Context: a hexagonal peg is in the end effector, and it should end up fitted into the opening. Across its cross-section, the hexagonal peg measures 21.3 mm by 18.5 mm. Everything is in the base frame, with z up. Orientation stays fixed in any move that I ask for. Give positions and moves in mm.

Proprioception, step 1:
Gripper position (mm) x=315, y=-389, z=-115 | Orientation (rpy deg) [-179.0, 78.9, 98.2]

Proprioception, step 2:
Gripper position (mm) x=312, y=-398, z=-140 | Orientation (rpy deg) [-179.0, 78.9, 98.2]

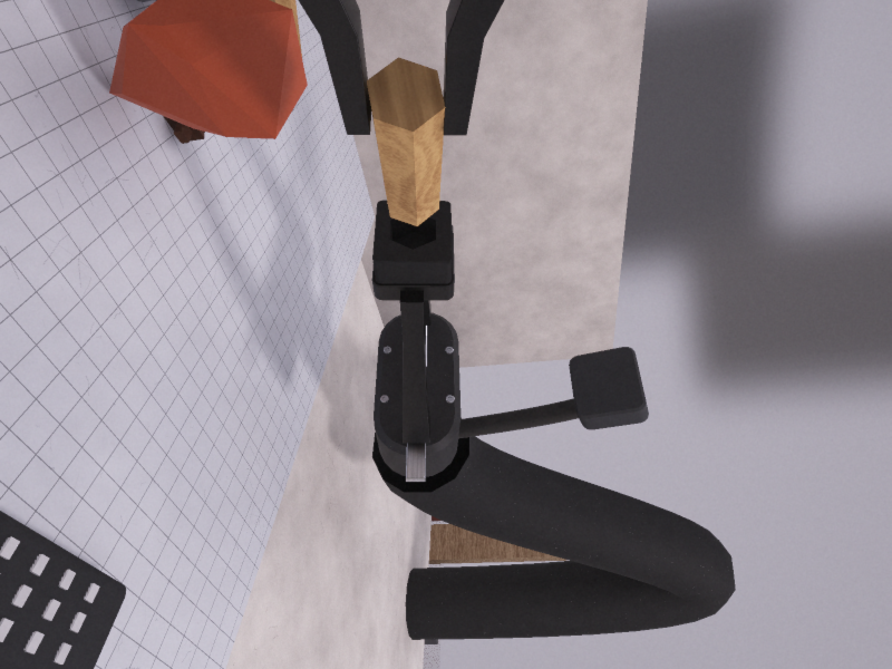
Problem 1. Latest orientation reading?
[-179.0, 78.9, 98.2]
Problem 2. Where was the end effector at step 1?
x=315, y=-389, z=-115
